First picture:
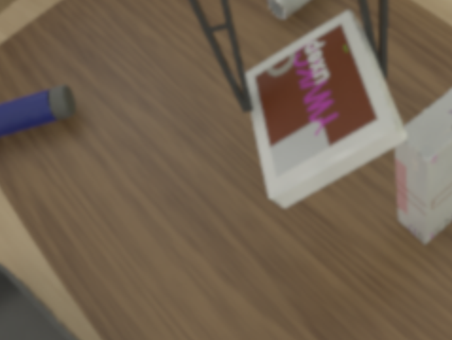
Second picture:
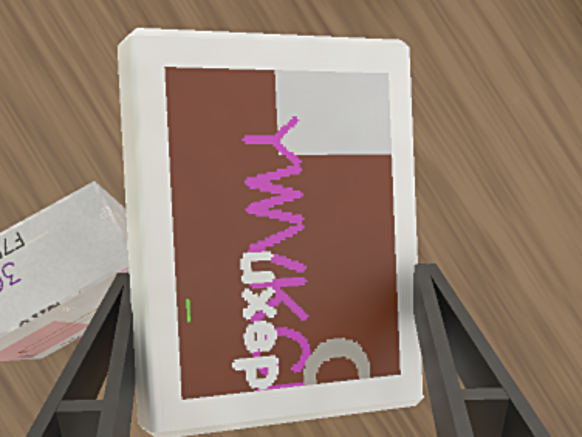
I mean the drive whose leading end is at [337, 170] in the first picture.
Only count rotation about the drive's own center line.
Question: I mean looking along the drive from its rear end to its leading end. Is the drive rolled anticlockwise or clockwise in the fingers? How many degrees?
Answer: Clockwise, 22.8 degrees
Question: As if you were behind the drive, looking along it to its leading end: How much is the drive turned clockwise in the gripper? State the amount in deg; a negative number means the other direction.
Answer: +22.8
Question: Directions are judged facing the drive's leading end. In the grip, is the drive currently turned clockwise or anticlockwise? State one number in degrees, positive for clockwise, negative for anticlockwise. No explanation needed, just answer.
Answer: -22.8
